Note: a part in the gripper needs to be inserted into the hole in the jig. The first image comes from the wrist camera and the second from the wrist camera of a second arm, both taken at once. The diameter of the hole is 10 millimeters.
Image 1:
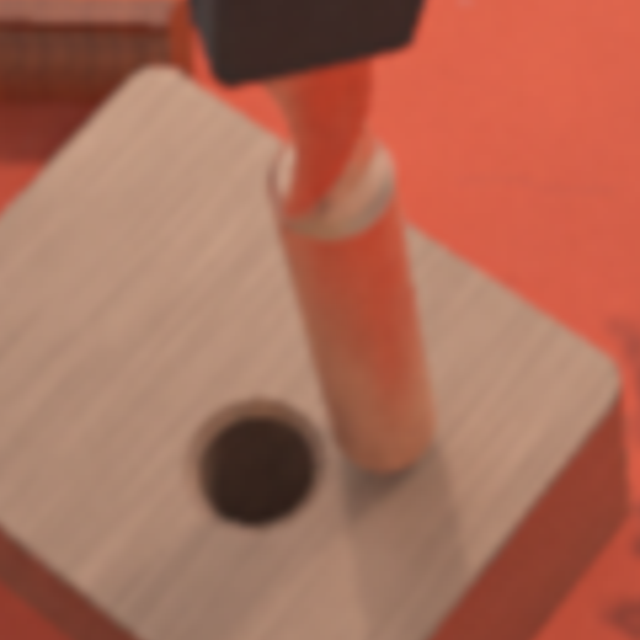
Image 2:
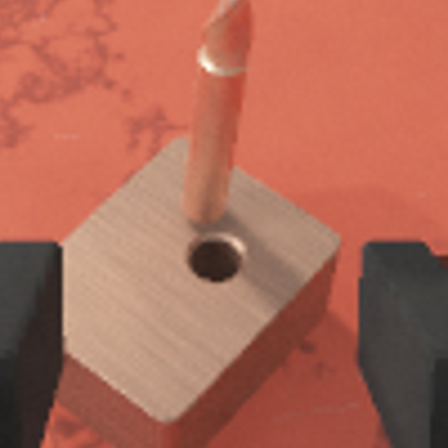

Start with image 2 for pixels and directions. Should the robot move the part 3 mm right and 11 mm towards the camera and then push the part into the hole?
Not yet. Tilt the part's top 2.2° left, pivoting on its lower end. Then make that move, and guide it straight in.
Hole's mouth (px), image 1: [254, 465]
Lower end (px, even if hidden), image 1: [384, 424]
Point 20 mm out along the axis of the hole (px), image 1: [213, 357]
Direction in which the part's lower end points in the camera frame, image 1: [0.12, 0.55, 0.83]
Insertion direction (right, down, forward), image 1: [0.15, 0.58, 0.80]
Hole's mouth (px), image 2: [216, 257]
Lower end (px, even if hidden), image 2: [203, 208]
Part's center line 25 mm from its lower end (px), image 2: [214, 124]
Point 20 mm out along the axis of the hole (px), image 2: [222, 195]
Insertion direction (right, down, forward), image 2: [-0.03, 0.56, 0.83]
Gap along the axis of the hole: 1 mm
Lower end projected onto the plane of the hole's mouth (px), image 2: [203, 211]
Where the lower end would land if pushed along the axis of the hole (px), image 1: [385, 430]

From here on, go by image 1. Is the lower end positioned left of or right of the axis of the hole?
Right

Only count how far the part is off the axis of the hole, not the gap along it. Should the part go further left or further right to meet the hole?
left
